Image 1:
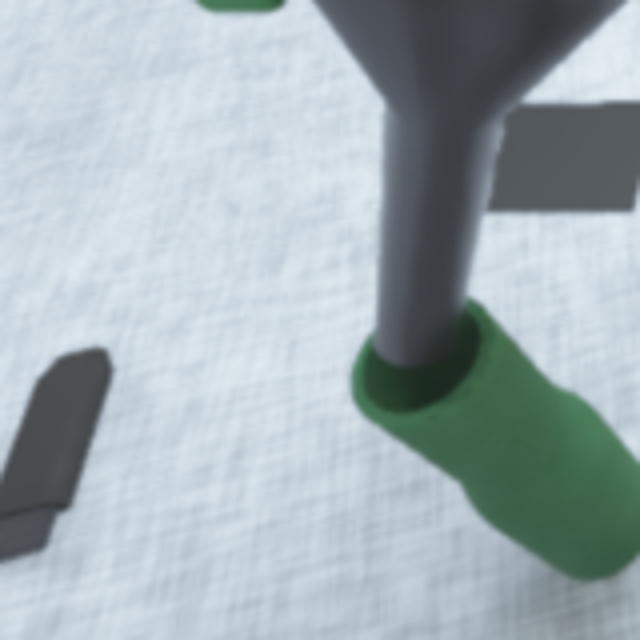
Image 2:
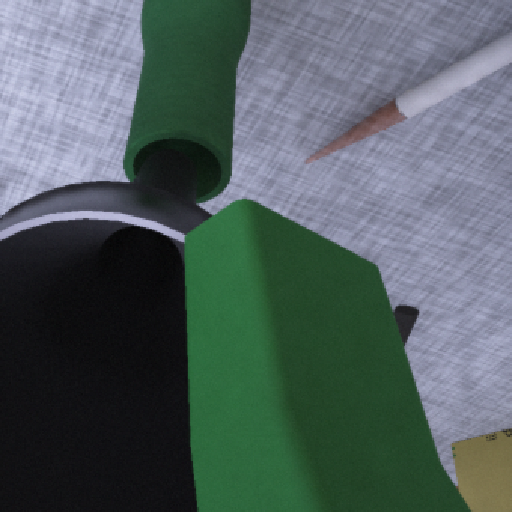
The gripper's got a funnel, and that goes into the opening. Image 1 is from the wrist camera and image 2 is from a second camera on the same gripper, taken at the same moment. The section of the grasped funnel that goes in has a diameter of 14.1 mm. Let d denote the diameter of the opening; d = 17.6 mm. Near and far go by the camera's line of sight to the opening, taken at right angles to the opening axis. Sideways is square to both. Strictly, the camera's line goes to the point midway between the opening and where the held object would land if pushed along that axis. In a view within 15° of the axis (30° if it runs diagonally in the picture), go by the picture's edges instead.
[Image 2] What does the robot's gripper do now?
Tilt the funnel's rear end 3° right and 30° to the far side, pivoting on its tip. Shift the funnel 1.4 mm right. Then push it straight in.
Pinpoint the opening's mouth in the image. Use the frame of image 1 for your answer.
[422, 355]
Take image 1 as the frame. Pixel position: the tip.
[417, 335]
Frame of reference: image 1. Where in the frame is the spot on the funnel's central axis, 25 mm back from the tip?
[433, 211]
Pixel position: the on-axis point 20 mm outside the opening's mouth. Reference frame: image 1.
[353, 293]
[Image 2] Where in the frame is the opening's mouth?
[177, 170]
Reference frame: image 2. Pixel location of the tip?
[168, 177]
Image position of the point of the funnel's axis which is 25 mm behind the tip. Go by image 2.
[154, 222]
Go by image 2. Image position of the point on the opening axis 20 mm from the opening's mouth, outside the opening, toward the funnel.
[166, 253]
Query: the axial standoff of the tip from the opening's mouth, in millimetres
3.0
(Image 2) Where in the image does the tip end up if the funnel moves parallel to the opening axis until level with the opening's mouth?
[170, 165]
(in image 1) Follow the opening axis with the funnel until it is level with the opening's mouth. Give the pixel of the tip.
[426, 344]
